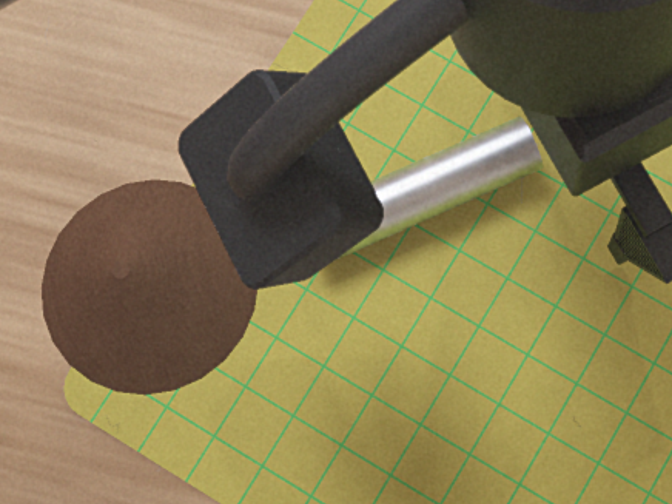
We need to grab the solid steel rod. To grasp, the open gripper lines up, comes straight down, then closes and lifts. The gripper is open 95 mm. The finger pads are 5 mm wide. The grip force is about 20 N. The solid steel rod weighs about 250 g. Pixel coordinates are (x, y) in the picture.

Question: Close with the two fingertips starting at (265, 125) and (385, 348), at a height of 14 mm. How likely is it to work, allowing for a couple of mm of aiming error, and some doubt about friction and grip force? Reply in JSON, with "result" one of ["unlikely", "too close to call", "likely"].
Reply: {"result": "too close to call"}
